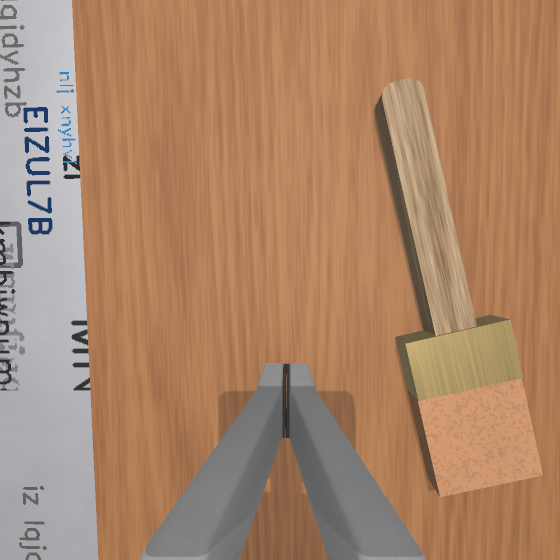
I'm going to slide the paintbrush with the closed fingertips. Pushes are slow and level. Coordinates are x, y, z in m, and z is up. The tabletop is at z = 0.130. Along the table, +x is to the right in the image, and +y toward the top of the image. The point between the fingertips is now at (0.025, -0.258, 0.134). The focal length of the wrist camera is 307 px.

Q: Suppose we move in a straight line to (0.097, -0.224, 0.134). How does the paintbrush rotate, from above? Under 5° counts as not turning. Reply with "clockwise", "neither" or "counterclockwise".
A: clockwise

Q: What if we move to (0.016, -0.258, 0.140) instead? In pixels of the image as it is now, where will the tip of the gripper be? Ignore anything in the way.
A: (266, 391)
